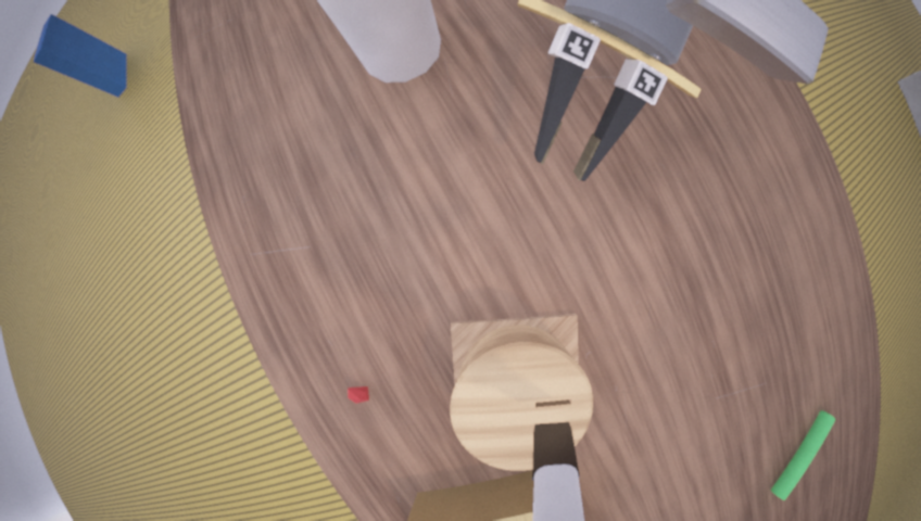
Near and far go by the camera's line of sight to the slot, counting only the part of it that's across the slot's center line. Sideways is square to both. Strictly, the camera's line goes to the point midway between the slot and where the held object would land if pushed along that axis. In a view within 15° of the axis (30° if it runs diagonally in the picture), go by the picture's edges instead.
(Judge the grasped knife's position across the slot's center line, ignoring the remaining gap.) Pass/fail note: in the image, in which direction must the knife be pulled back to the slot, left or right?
Right
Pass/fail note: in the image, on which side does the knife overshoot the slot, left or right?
Left
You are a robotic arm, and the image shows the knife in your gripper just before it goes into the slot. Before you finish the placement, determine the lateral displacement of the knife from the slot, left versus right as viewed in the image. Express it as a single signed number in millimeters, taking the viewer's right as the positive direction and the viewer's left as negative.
-4 mm
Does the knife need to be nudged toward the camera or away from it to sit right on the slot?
Toward it
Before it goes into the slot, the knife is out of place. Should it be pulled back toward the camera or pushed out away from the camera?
Pulled back
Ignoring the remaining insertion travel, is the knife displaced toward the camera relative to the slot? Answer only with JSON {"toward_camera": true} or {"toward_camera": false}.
{"toward_camera": false}
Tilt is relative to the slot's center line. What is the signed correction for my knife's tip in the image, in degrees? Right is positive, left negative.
-7°
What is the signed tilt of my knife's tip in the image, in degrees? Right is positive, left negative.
7°
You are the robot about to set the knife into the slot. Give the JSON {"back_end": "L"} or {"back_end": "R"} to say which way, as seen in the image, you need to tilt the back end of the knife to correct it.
{"back_end": "R"}
